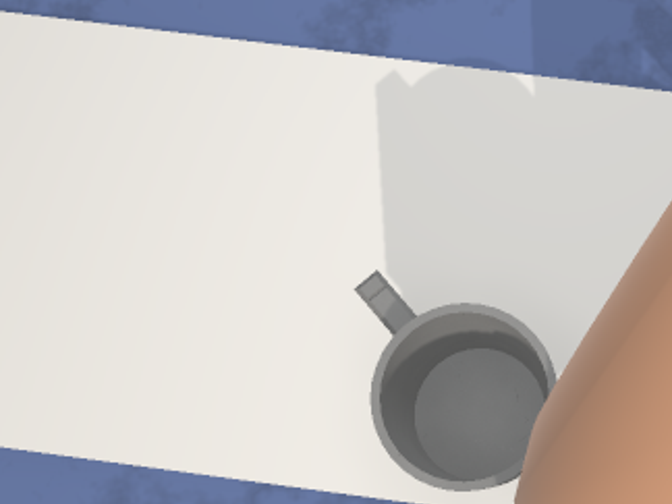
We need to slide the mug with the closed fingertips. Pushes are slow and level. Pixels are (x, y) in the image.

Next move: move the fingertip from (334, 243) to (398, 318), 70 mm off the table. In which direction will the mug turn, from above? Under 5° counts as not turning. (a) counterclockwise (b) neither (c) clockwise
b
